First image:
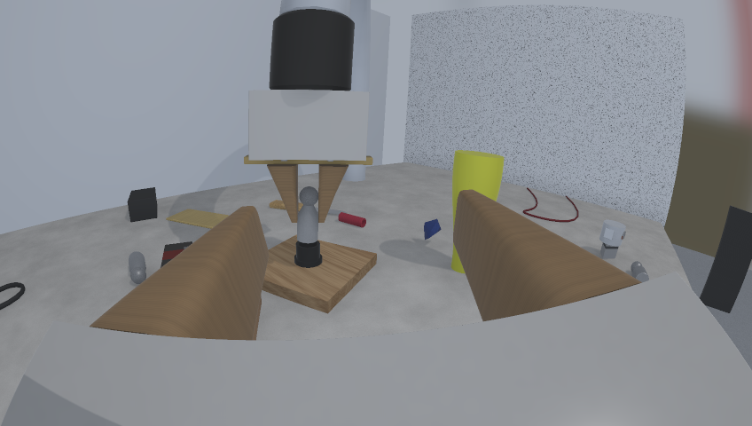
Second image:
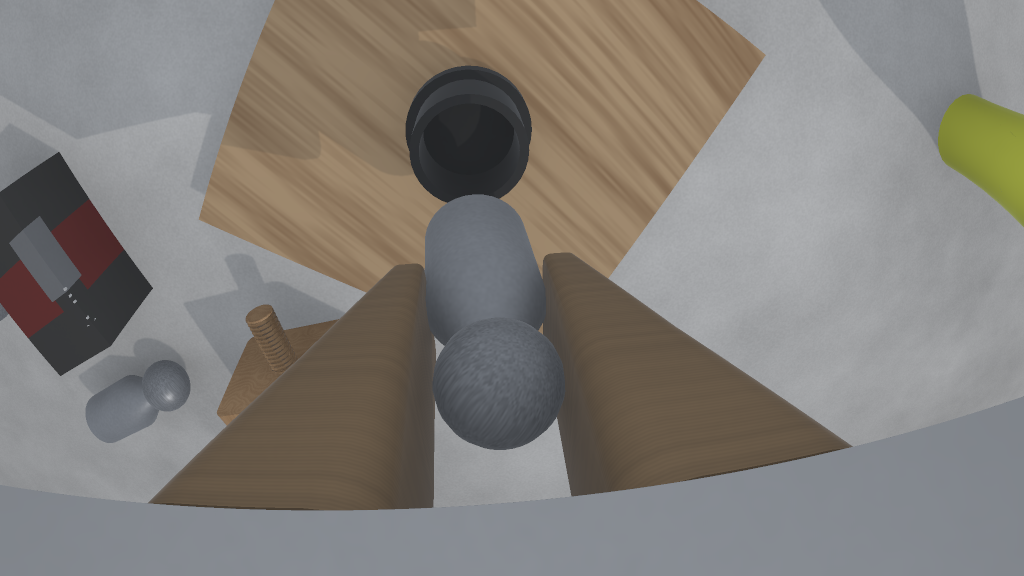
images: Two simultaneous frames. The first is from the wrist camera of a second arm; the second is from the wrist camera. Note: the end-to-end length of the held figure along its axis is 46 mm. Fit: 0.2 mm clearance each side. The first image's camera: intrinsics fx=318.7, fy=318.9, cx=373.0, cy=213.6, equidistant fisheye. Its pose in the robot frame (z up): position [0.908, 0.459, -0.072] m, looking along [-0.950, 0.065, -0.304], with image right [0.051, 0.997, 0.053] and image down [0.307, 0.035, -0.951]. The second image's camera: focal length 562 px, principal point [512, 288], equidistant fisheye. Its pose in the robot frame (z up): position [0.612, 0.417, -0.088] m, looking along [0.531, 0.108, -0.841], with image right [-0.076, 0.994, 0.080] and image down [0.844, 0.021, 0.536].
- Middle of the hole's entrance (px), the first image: [307, 243]
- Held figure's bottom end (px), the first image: [307, 239]
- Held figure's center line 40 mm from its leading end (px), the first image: [309, 193]
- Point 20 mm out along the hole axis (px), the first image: [307, 222]
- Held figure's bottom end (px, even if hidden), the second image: [475, 240]
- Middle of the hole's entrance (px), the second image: [469, 152]
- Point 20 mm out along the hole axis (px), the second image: [470, 194]
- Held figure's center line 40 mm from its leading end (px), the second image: [500, 395]
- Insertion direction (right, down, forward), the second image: [-0.08, -0.54, 0.84]
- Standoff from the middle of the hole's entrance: 9 mm
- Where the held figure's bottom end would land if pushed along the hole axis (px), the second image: [474, 217]
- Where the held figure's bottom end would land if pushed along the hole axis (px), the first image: [307, 249]
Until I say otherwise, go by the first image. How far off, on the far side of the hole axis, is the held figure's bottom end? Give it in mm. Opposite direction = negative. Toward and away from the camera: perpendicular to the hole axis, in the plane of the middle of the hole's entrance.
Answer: -13
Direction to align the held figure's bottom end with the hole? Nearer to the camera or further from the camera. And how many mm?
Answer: Further, 13 mm
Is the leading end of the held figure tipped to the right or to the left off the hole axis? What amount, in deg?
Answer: Left, 3 degrees
